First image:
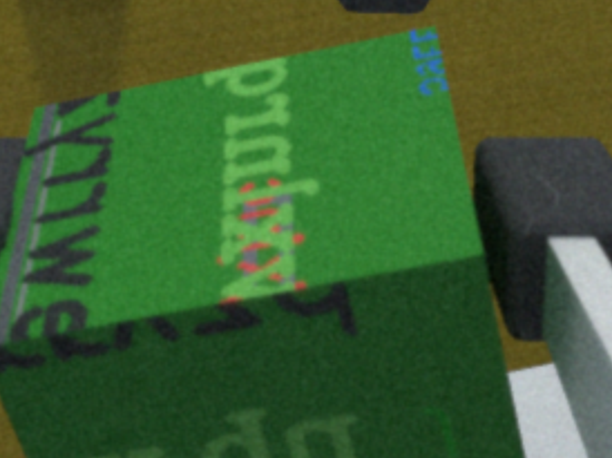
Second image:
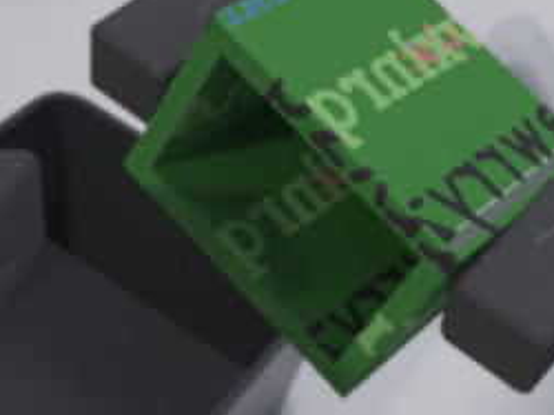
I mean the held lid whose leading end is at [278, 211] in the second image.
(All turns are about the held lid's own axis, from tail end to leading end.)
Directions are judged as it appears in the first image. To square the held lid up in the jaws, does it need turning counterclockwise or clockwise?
clockwise

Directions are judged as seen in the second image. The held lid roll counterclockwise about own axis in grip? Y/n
no
